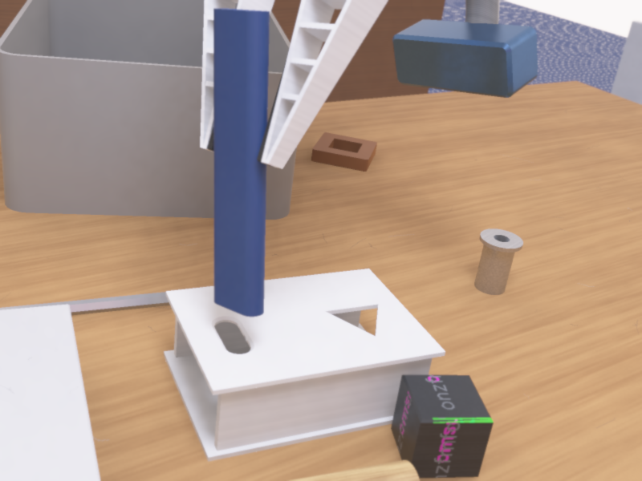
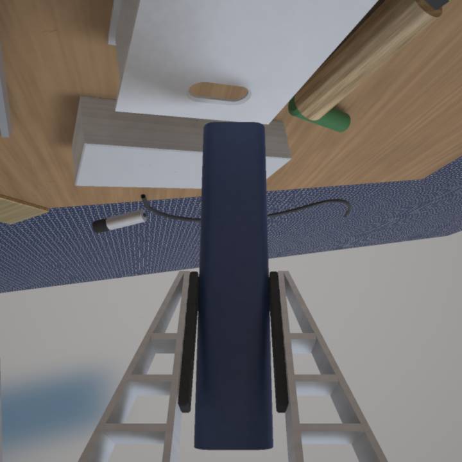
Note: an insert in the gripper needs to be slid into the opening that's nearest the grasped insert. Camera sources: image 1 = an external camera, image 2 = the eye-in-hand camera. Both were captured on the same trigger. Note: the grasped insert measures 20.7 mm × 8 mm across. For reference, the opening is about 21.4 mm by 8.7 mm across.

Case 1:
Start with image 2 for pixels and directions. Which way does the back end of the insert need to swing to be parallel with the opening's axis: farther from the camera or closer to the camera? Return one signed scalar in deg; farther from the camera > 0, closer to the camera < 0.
5

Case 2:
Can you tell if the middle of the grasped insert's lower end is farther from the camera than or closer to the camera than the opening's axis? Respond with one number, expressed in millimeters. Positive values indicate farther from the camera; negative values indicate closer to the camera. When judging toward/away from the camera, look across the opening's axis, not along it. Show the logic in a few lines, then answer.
Image 2: tip at [234, 128], opening at [219, 94]
Image 1: tip at [238, 306], opening at [232, 334]
Let g be the gap along the axis, d the offset away from image 2's camera, and s the offset to the right in image 2
s ≈ 2.7 mm
In image 2 it looks 11.6 mm out along the axis: 0.83 g + 0.56 d - 0.01 s = 11.6
In image 1 it looks 9.4 mm out along the axis: 0.83 g - 0.43 d - 0.37 s = 9.4
Solving: g = 13.2 mm, d = 1.2 mm
Answer: 1.2

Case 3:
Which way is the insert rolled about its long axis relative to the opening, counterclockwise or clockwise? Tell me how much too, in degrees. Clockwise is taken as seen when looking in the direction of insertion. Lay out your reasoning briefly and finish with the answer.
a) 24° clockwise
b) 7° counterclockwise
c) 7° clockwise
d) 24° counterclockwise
Across its tip, its midline runs from [203, 128] to [264, 128]
Matched to the opening, that would run from [205, 121] to [261, 135]
So it's rolled about 24° counterclockwise
Answer: d
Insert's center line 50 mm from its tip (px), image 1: [239, 159]
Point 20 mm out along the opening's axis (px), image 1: [236, 284]
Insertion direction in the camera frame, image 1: [-0.12, 0.88, 0.45]
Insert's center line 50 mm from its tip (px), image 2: [233, 275]
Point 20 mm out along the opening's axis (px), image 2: [229, 147]
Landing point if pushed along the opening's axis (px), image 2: [227, 94]
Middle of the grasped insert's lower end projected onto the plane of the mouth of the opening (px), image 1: [235, 339]
